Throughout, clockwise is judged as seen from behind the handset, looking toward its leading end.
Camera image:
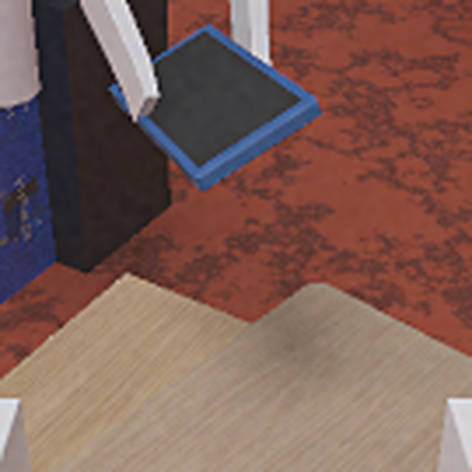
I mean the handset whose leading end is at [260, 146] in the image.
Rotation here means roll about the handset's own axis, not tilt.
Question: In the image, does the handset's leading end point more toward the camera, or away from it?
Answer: Toward
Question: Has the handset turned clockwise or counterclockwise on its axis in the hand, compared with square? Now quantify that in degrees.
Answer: 28° clockwise
